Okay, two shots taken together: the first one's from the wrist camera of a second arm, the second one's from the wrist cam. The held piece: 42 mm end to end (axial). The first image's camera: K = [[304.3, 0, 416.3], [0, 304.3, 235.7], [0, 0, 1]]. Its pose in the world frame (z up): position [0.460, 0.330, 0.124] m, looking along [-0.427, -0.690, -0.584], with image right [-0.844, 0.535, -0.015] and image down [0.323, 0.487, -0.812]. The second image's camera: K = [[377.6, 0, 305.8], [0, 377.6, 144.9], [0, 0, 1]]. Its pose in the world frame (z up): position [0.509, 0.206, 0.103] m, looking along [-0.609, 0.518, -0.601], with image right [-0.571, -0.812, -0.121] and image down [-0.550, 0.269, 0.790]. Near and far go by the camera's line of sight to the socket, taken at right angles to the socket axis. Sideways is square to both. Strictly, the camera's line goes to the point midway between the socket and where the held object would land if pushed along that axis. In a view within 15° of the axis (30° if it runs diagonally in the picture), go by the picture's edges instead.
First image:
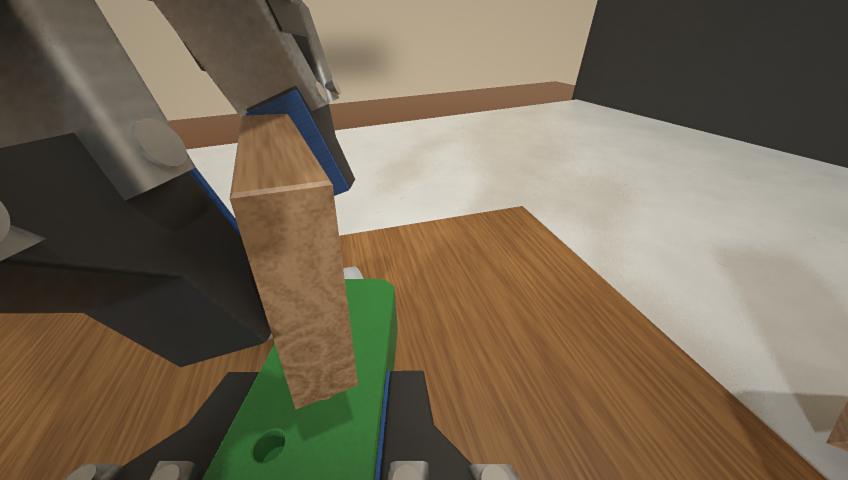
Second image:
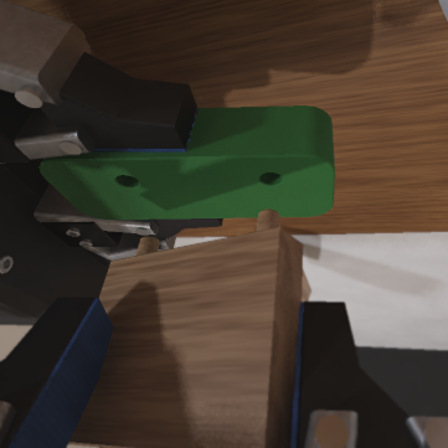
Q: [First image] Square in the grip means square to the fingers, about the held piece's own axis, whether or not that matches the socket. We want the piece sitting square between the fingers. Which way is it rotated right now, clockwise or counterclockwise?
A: Right now it's rotated counterclockwise, by 25.9°.
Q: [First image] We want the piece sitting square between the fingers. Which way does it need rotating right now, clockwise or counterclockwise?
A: It needs rotating clockwise, by 25.9°.
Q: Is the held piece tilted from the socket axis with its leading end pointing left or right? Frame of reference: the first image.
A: left
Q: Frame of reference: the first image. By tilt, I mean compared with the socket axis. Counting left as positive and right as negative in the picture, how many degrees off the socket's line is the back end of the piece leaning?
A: -1.7°
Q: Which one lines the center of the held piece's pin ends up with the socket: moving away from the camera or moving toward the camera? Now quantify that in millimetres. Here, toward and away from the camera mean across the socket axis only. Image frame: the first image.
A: toward, 1 mm
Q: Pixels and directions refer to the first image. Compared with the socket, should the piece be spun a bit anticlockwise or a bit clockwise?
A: clockwise
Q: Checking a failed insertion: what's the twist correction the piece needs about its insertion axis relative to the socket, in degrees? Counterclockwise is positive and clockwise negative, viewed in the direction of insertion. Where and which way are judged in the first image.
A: -25.9°
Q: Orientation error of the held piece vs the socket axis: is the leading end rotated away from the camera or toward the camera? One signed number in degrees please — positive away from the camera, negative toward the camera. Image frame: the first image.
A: 2.5
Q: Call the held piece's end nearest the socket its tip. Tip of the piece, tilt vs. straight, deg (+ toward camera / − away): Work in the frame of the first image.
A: -2.5°
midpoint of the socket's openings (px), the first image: [301, 363]
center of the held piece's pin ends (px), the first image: [310, 322]
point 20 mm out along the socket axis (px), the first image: [281, 299]
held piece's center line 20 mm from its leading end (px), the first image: [295, 249]
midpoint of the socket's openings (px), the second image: [199, 180]
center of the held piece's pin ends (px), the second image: [205, 226]
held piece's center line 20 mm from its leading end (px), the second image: [188, 316]
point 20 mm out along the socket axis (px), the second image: [182, 257]
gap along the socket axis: 11 mm
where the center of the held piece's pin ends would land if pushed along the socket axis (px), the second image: [212, 188]
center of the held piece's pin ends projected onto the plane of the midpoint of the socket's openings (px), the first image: [319, 354]
